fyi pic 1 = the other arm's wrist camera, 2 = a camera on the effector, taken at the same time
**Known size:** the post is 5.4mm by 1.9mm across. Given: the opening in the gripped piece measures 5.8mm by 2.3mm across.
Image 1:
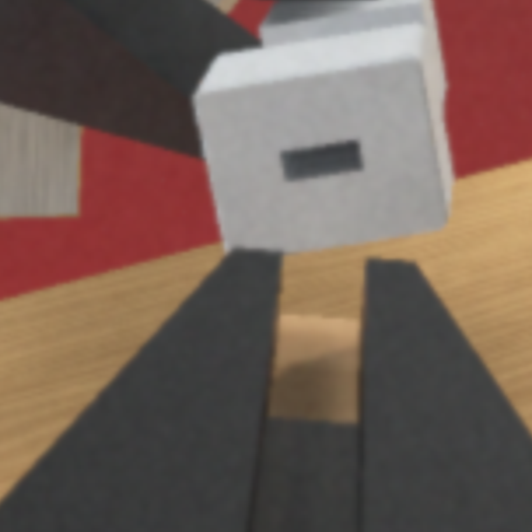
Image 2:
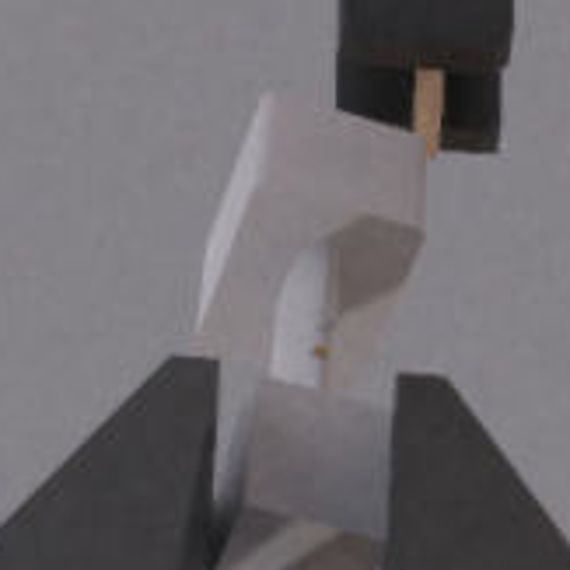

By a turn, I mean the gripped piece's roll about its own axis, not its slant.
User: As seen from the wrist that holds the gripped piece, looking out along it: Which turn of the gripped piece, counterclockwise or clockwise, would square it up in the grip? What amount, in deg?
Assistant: counterclockwise, 14.7°
